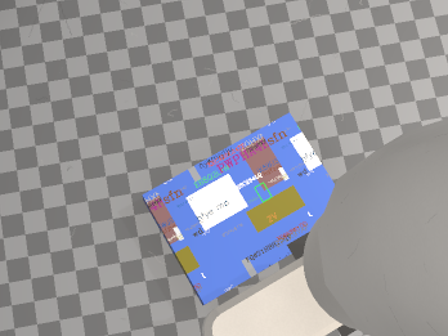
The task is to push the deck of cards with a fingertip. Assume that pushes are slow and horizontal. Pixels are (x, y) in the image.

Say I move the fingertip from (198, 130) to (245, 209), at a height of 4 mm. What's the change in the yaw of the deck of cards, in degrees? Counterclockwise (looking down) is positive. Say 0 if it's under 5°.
0
